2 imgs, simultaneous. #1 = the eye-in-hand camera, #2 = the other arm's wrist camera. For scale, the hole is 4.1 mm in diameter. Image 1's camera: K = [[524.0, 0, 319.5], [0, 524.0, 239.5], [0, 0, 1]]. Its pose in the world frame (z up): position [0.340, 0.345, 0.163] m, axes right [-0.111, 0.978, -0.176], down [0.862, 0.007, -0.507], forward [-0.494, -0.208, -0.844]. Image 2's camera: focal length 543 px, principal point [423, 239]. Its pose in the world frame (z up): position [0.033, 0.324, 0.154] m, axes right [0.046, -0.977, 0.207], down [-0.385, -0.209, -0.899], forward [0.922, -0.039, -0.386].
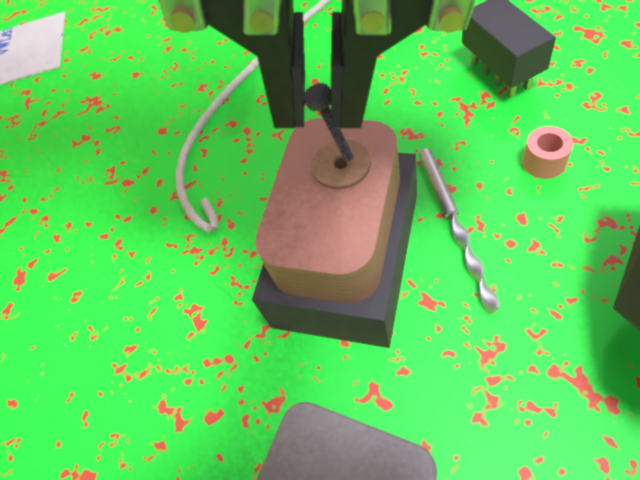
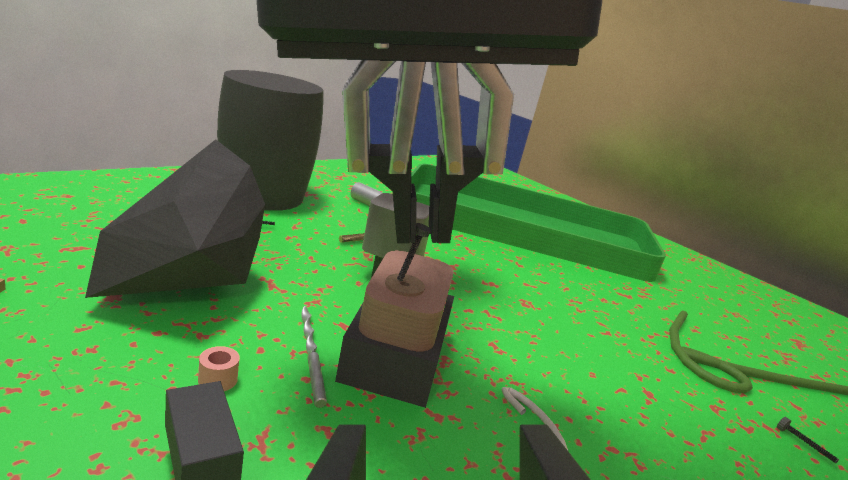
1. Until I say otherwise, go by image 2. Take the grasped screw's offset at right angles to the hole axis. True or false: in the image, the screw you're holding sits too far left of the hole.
True

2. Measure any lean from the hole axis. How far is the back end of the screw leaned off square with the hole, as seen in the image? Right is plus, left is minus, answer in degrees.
10.7°
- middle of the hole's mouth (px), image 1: [340, 162]
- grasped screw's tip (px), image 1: [349, 158]
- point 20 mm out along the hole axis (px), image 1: [329, 113]
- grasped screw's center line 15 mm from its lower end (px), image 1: [331, 123]
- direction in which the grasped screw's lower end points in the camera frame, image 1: [0.36, 0.49, 0.80]
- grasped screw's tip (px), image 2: [399, 279]
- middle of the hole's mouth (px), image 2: [405, 283]
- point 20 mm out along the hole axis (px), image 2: [414, 242]
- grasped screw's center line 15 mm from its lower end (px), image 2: [412, 250]
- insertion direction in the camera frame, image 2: [-0.21, 0.90, 0.39]
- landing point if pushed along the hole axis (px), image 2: [399, 282]
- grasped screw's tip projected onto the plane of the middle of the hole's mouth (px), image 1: [349, 161]

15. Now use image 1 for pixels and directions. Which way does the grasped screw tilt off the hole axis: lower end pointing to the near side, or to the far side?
near side
